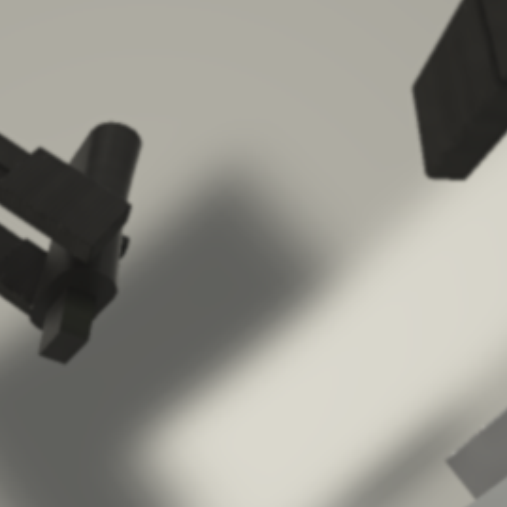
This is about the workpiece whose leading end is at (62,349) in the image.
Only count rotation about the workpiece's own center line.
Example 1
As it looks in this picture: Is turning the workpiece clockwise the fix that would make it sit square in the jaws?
no

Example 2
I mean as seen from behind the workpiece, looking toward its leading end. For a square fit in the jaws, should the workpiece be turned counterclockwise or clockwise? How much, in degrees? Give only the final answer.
15° clockwise

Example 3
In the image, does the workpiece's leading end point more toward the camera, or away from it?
toward
